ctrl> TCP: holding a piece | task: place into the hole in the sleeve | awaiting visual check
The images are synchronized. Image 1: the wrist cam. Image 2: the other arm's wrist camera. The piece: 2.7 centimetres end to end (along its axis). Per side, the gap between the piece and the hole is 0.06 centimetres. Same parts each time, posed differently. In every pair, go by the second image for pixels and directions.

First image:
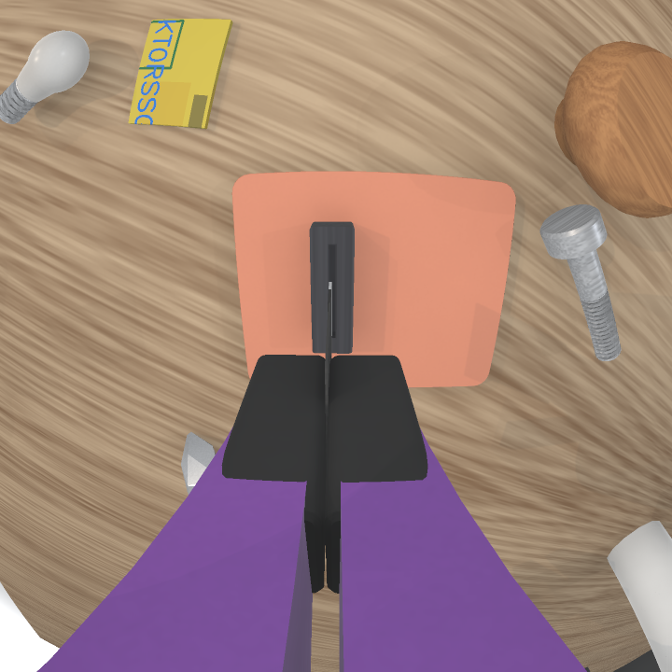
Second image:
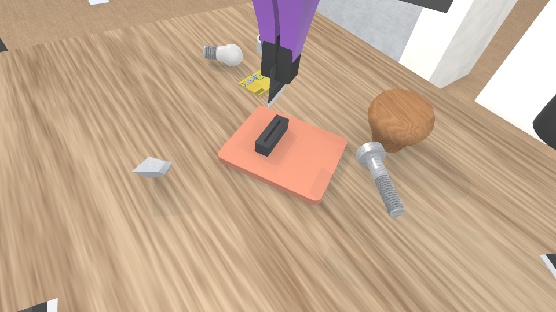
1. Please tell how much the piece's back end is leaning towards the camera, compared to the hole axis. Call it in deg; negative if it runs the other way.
0

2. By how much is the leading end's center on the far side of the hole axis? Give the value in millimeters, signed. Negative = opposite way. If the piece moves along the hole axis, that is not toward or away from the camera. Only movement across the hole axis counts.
0.0

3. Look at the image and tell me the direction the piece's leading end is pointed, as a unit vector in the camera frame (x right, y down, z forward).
[-0.10, 0.65, 0.75]

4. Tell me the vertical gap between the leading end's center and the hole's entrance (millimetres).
27.5

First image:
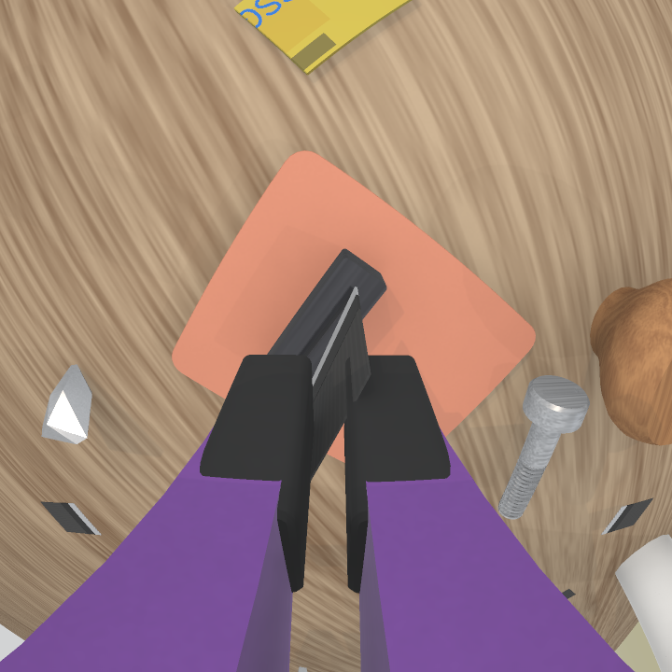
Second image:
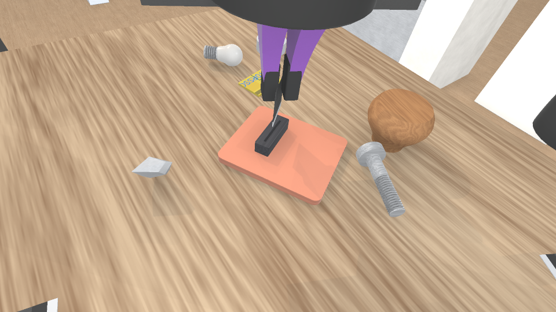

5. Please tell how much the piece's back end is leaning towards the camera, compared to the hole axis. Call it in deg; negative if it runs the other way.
0

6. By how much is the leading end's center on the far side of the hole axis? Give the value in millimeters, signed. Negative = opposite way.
+3.7

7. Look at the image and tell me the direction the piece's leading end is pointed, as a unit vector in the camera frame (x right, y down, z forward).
[-0.09, 0.65, 0.75]

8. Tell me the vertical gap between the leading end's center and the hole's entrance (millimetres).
10.5

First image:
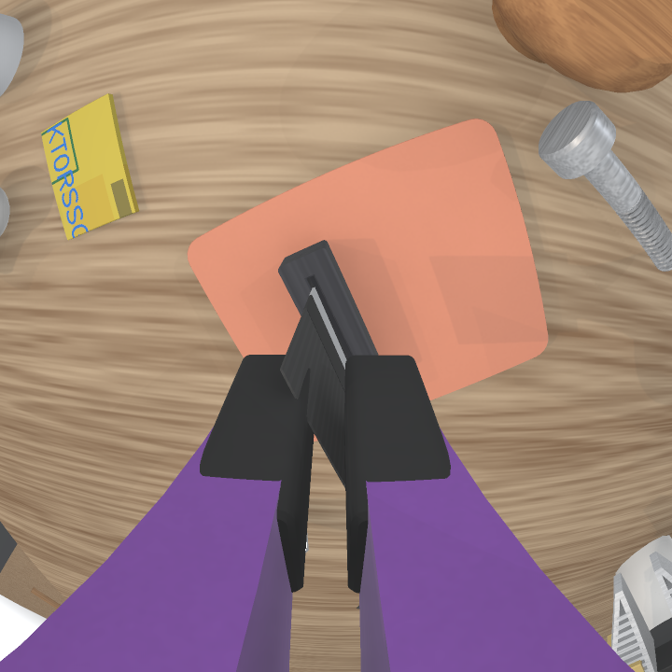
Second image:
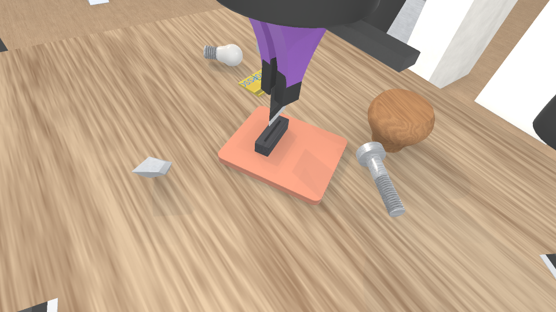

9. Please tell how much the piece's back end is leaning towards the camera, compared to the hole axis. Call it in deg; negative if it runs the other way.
-3

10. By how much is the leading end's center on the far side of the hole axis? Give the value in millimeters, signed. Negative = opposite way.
+0.9

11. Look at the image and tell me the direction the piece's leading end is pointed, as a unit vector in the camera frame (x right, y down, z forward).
[-0.07, 0.70, 0.71]

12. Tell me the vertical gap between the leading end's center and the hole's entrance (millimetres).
12.2

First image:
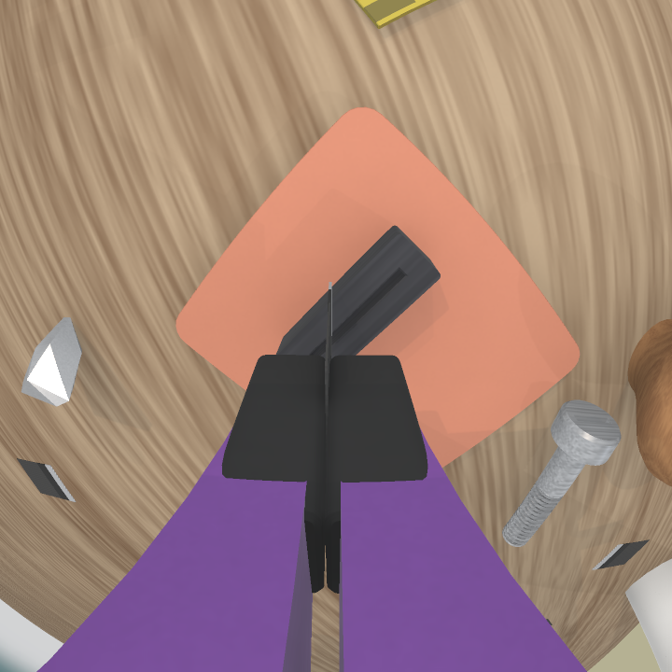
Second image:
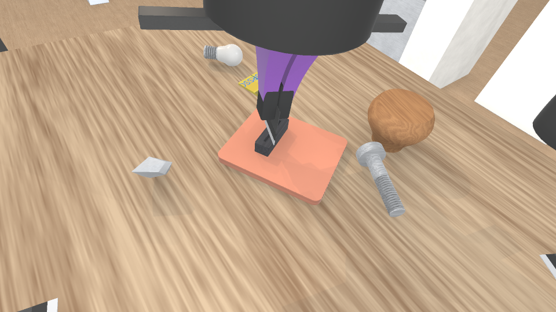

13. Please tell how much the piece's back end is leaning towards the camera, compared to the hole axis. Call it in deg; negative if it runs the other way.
-2

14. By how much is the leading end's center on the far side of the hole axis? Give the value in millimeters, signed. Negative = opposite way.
-5.0

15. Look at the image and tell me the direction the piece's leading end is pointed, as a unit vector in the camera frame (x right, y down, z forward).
[-0.15, 0.68, 0.72]

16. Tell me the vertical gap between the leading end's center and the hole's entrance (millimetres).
1.8
